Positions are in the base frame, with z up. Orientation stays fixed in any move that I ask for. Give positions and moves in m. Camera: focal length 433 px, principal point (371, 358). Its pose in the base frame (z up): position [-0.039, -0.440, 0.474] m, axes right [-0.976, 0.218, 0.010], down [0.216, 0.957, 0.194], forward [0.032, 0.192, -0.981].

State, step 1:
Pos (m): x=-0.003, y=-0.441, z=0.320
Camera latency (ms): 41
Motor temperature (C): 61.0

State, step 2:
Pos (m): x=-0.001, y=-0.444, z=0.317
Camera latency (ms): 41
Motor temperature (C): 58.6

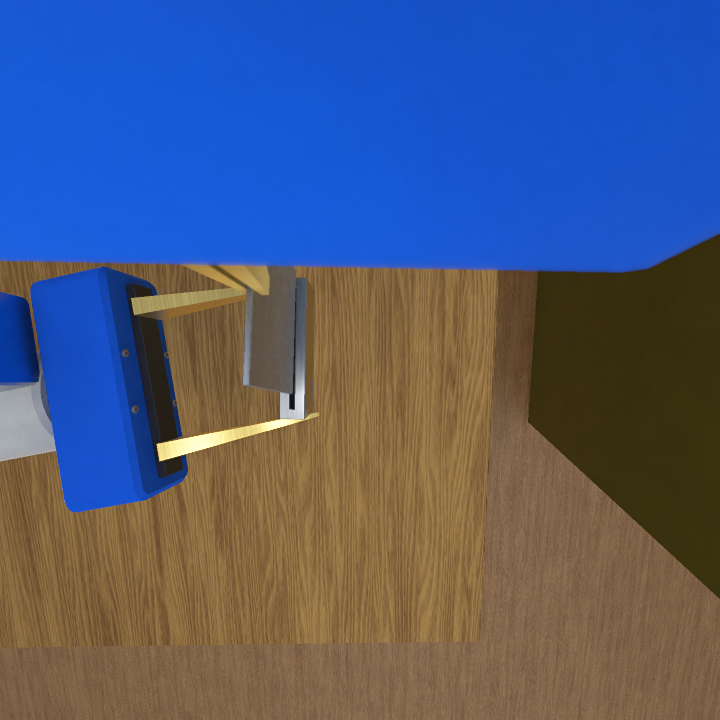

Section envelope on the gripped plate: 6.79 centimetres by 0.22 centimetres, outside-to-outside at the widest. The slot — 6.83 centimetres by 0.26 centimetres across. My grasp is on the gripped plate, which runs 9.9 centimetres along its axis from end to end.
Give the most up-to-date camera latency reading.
41 ms
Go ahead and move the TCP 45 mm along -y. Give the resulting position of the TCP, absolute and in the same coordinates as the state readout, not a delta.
x=-0.001, y=-0.489, z=0.317
